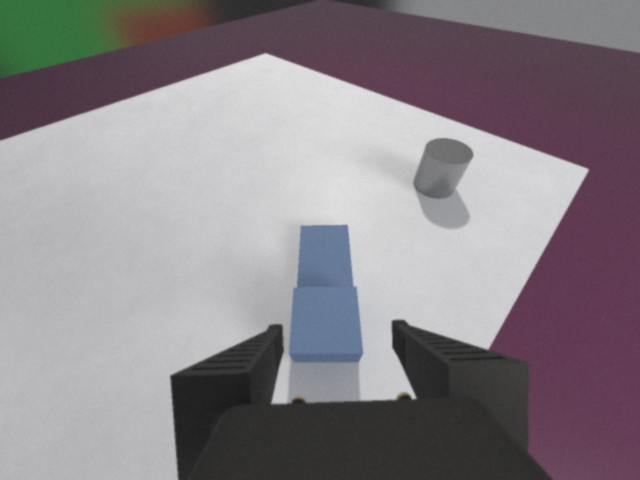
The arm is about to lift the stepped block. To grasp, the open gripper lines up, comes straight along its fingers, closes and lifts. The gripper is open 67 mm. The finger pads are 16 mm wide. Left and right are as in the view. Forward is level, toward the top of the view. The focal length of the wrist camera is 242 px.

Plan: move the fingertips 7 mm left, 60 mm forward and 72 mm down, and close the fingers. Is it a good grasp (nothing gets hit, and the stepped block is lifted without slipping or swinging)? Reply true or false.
true

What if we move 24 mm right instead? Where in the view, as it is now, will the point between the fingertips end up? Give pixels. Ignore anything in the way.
(376, 336)

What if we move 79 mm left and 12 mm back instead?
(205, 359)

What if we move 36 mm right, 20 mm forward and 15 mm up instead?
(395, 295)

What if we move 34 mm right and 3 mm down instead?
(392, 337)

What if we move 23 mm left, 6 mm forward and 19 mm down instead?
(303, 336)

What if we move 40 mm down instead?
(335, 351)

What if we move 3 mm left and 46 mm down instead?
(332, 352)

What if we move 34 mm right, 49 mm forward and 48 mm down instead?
(371, 294)
